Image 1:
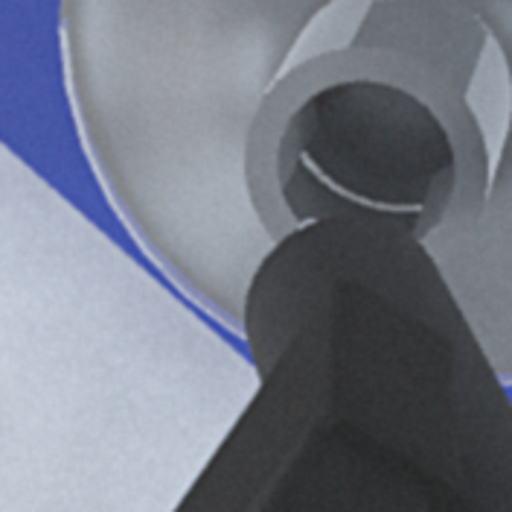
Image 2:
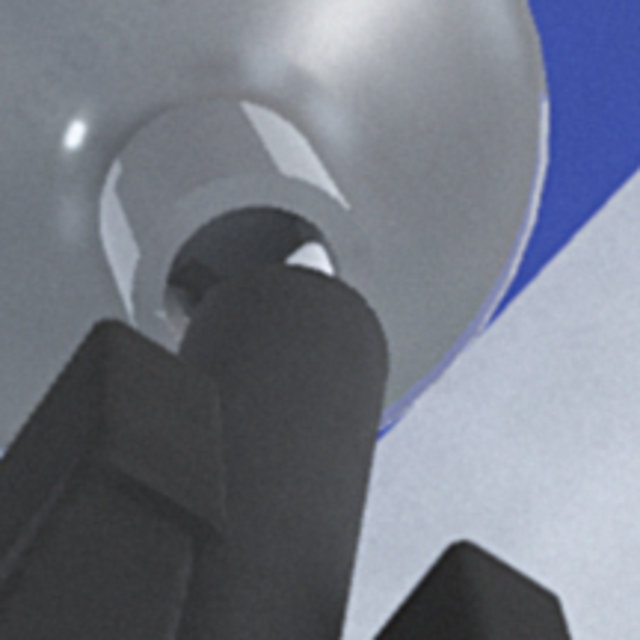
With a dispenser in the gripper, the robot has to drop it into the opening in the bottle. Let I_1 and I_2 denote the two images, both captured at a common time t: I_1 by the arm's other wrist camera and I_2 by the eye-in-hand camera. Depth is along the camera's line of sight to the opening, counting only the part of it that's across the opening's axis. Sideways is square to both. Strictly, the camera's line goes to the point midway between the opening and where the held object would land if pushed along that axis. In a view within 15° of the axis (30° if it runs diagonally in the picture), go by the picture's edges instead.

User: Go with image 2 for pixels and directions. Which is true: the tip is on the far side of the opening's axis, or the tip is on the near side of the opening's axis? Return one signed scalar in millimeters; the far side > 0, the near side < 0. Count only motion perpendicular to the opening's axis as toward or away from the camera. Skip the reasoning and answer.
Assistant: -1.7
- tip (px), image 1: (311, 231)
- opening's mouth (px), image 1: (365, 169)
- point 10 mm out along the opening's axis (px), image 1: (345, 215)
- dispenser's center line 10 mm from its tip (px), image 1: (329, 276)
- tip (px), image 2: (312, 256)
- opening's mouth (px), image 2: (253, 292)
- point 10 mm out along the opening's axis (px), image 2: (278, 343)
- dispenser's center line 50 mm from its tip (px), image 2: (222, 600)
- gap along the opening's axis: 3.3 mm
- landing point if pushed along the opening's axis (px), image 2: (303, 240)
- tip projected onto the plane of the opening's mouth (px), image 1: (318, 216)
